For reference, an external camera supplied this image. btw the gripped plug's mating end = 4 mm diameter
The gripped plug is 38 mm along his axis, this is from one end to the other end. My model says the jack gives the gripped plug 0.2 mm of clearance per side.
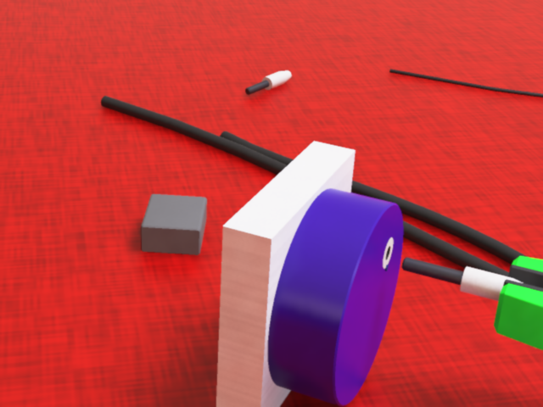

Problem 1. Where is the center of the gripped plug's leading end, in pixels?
(403, 263)
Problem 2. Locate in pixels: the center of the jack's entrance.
(387, 252)
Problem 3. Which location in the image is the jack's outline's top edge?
(389, 245)
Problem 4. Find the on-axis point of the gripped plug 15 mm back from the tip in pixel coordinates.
(453, 276)
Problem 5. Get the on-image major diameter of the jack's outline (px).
15 px
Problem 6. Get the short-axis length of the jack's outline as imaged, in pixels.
3 px
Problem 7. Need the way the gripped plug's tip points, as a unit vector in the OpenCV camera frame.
[-0.91, -0.23, 0.34]
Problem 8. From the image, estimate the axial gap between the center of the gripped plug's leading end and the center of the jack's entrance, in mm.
4.7 mm
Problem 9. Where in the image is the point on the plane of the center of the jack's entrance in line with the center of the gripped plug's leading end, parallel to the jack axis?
(387, 259)
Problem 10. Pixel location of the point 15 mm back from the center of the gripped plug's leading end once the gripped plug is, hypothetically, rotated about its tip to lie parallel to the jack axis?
(453, 276)
